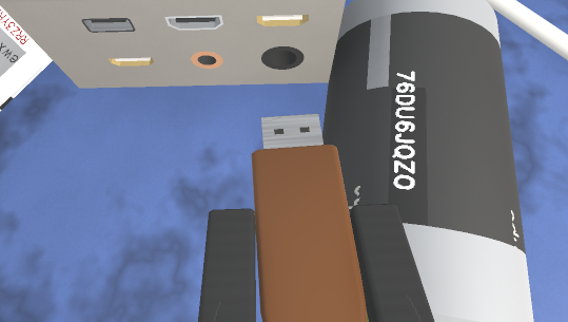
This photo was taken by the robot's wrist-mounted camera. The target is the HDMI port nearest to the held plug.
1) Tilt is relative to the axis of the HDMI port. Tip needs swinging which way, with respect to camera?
Toward the camera.
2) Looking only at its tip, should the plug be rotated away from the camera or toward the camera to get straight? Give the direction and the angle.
Toward the camera, 4.3°
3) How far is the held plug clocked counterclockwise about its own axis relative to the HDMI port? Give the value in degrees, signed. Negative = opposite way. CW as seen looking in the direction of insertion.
-2.1
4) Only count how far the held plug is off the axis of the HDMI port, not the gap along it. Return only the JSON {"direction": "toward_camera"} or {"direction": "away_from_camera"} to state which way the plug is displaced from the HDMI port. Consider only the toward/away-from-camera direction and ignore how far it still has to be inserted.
{"direction": "away_from_camera"}
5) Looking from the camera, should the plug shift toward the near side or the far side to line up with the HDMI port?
Near side
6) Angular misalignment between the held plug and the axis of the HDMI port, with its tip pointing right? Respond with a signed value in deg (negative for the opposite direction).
-4.3
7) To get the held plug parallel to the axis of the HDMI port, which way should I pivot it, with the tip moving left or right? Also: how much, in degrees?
4.3° right
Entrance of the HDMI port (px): (282, 20)
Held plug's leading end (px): (289, 119)
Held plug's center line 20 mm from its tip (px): (299, 198)
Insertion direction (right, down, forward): [-0.01, -0.88, 0.47]
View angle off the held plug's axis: 61.9°
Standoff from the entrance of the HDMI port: 29 mm
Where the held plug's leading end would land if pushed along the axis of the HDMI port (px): (286, 24)
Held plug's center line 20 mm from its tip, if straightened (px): (292, 201)
